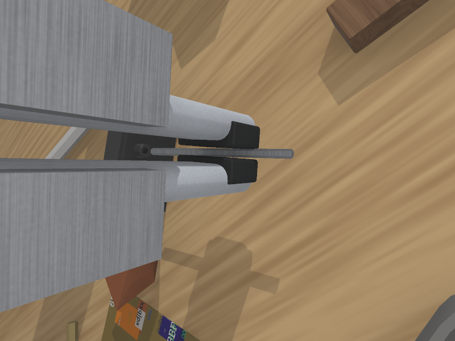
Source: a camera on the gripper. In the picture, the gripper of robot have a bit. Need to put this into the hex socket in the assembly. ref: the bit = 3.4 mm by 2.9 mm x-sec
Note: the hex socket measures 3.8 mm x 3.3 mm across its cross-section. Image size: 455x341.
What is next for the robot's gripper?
Tilt the bit's rear end 2° toward the bottom of the picture, pivoting on its leading end. Roll it 8° clockwise, as seen from its rear end. Shift the bit 2 mm further from the camera. Then push it straight in.
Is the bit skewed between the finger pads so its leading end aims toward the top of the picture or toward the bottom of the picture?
down
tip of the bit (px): (152, 151)
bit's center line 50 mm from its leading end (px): (242, 153)
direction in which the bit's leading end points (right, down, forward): [-0.82, -0.05, 0.57]
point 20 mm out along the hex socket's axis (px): (174, 153)
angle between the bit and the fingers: 90°
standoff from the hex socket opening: 8 mm
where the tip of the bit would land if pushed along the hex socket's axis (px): (141, 150)
